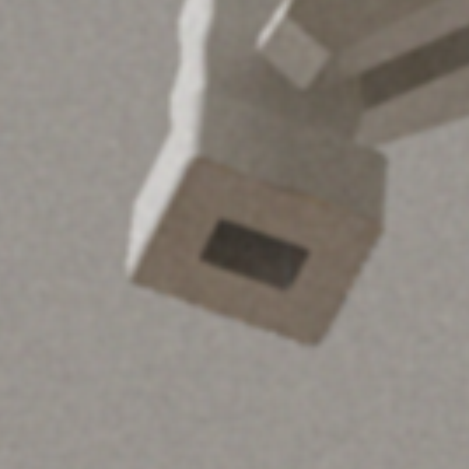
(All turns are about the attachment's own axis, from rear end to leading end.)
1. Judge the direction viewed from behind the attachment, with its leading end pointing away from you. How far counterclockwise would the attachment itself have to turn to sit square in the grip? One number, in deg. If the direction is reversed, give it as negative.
7.2
